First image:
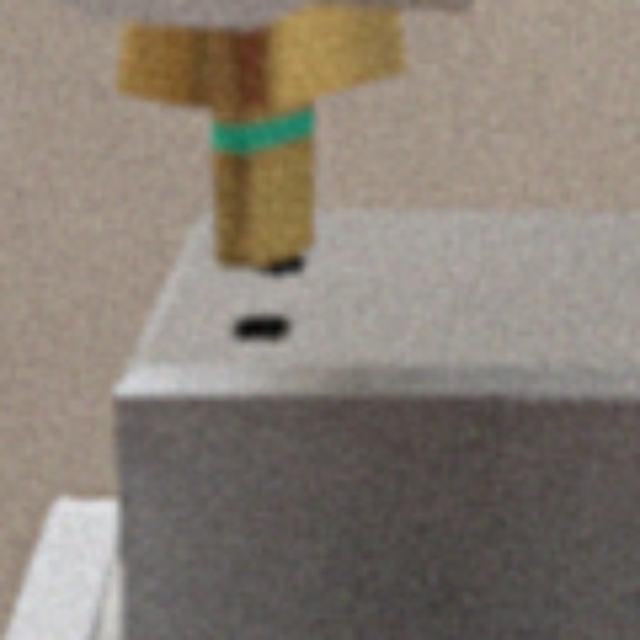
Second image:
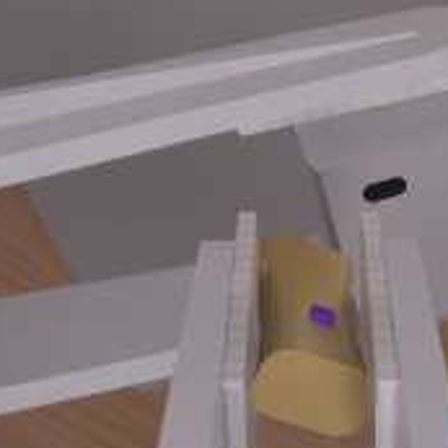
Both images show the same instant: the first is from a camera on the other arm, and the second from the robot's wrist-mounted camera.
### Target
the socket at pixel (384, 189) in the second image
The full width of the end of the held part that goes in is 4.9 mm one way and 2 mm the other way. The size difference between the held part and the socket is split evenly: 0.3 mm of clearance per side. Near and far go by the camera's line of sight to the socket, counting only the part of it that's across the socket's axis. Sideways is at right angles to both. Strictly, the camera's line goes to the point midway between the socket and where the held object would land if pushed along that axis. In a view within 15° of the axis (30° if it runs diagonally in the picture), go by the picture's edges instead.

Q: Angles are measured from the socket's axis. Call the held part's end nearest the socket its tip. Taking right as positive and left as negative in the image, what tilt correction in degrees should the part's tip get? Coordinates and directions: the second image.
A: -5°
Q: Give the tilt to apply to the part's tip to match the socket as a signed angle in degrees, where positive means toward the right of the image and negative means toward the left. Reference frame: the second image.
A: -5°
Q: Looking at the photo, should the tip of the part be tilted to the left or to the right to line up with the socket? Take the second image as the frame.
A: To the left.
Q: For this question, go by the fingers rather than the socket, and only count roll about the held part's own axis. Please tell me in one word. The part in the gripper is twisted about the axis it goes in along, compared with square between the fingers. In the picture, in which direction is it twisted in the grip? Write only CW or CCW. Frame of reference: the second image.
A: CW
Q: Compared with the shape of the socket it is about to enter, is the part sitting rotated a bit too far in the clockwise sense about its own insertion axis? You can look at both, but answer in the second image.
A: Yes
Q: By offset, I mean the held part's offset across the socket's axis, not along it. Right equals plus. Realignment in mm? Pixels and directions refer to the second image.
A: 11.9 mm
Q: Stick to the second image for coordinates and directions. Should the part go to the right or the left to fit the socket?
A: It should go to the right.
